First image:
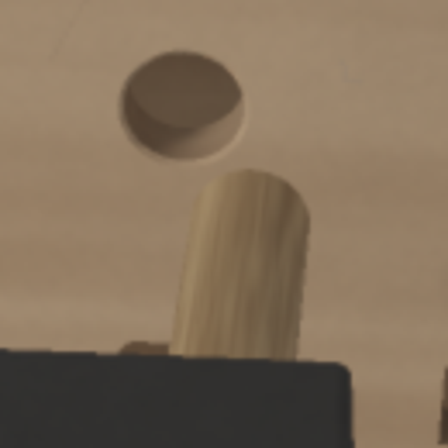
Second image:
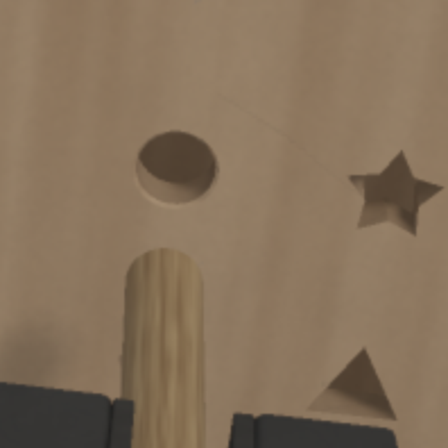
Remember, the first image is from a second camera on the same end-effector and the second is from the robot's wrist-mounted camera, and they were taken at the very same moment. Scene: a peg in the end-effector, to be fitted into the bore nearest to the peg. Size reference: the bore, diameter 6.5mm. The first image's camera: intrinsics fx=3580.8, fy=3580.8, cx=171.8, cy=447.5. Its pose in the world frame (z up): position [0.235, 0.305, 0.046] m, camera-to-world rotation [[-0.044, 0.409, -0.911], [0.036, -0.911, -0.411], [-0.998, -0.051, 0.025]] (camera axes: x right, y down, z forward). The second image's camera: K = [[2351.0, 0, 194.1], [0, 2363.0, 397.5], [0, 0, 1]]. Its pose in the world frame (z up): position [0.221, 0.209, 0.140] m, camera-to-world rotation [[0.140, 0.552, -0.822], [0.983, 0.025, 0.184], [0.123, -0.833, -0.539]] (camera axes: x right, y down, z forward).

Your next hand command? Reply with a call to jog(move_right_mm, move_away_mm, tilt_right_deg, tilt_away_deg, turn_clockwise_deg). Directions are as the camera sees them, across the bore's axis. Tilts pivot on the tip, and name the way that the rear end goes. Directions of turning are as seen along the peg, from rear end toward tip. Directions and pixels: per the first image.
jog(-3.9, 0.0, 2, 1, 0)
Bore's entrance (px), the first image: [184, 109]
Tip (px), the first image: [250, 222]
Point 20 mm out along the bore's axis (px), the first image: [165, 300]
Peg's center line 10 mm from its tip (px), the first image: [237, 320]
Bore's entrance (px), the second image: [175, 170]
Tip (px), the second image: [164, 283]
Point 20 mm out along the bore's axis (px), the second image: [169, 294]
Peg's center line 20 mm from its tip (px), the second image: [162, 416]
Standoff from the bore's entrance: 11.6 mm
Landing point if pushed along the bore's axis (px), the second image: [167, 212]
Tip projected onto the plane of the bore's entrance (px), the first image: [256, 115]

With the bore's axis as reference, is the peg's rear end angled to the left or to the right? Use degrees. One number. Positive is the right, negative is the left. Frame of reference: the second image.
1

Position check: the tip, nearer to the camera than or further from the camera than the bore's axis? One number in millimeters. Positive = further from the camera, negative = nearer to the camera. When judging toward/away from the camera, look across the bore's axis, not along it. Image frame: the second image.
3.9
